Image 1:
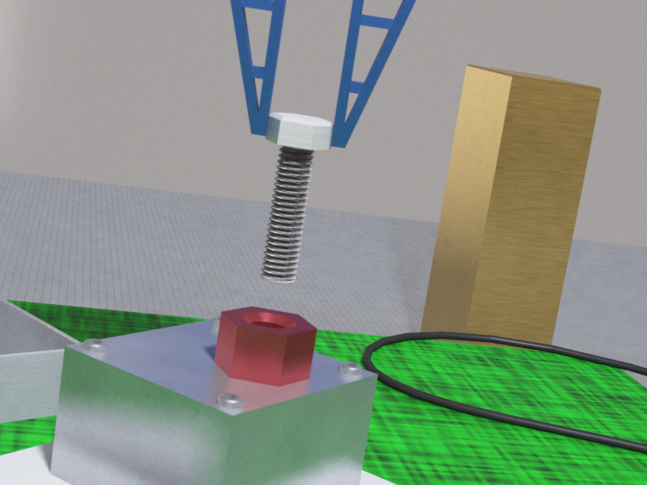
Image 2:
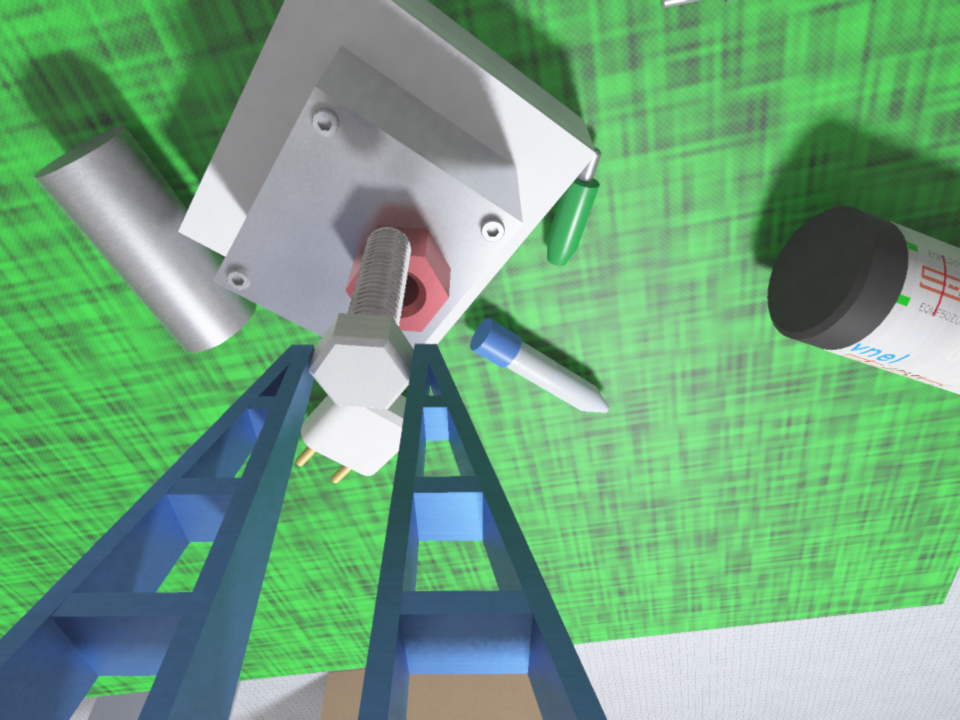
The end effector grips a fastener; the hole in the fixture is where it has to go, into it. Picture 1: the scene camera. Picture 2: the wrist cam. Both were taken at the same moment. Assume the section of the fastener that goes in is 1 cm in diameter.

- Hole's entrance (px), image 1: (269, 320)
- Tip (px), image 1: (277, 279)
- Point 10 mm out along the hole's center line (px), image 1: (274, 283)
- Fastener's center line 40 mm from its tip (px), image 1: (298, 136)
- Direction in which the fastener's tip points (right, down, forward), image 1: [-0.15, 0.97, 0.19]
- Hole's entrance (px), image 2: (397, 294)
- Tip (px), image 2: (388, 245)
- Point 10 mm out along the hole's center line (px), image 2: (393, 317)
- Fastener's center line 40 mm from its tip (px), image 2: (364, 358)
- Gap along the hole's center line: 7.1 mm
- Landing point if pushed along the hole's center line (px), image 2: (392, 230)
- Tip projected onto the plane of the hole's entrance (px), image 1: (273, 304)

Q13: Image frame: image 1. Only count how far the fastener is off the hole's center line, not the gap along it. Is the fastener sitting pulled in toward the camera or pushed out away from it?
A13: Pushed out away from the camera, 17.4 mm.

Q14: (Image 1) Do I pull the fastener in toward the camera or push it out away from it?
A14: Pull it in toward the camera, 17.4 mm.
